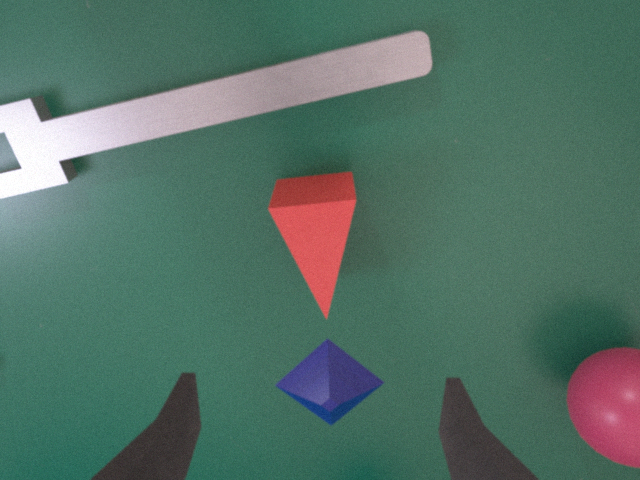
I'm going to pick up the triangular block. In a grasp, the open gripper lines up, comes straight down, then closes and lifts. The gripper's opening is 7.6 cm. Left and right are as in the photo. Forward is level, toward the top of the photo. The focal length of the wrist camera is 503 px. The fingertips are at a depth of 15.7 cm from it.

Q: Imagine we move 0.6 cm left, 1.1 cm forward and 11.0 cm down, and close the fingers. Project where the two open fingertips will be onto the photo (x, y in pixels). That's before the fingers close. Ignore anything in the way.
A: [234, 230] and [386, 232]

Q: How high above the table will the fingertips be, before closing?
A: 3.4 cm

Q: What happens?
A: It's held firmly, and lifts cleanly.
